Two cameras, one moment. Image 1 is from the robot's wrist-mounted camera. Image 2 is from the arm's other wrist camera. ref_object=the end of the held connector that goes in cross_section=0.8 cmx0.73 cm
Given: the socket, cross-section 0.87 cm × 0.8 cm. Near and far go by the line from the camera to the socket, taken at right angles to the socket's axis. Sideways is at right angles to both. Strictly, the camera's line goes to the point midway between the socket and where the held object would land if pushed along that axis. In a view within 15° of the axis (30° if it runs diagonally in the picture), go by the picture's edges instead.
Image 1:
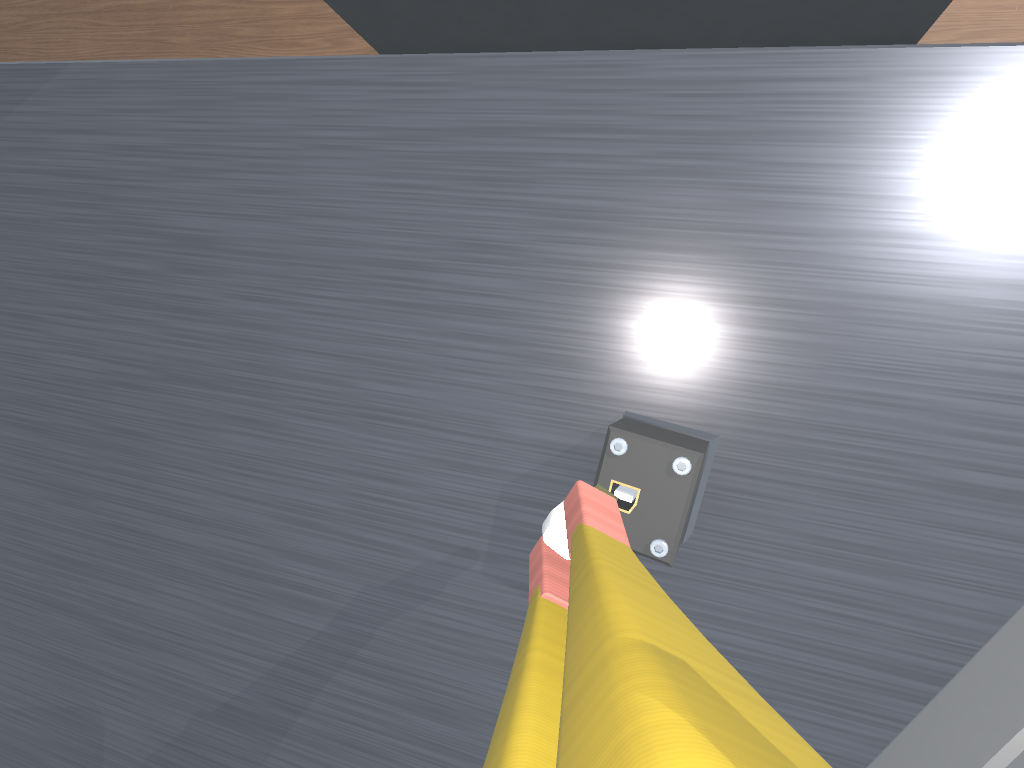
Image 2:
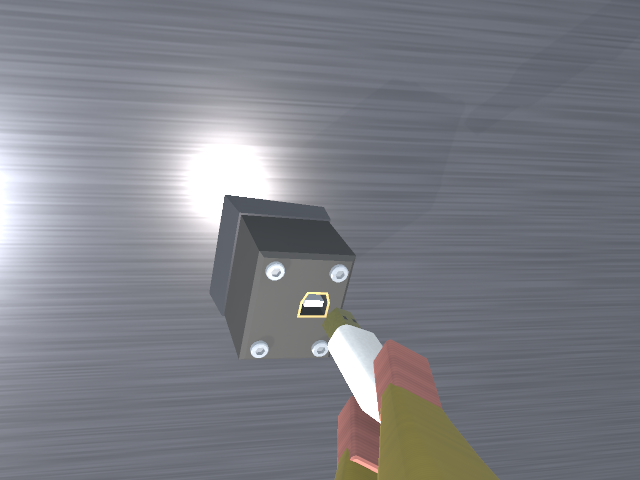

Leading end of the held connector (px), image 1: (602, 499)
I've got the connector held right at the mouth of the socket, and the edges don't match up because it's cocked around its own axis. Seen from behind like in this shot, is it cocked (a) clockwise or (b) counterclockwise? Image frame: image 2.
a
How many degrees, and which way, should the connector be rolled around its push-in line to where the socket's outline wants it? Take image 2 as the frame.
18° counterclockwise.
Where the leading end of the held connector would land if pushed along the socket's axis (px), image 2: (328, 304)
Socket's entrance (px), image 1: (622, 497)
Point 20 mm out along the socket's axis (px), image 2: (335, 340)
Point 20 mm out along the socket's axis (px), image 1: (609, 512)
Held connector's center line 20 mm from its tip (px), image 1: (586, 515)
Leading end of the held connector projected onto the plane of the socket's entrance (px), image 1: (608, 493)
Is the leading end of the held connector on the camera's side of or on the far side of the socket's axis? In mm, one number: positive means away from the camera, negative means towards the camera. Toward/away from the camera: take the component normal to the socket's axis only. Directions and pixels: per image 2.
+2.8
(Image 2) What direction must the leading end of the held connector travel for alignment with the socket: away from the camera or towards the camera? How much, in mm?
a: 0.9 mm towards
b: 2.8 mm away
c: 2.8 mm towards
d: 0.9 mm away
c
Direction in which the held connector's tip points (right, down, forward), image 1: [0.39, -0.05, 0.92]
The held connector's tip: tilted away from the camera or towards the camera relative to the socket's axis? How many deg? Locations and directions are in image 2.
0°
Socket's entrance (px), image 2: (314, 304)
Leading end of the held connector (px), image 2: (337, 318)
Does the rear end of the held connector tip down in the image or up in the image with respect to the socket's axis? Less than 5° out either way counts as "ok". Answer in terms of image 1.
ok
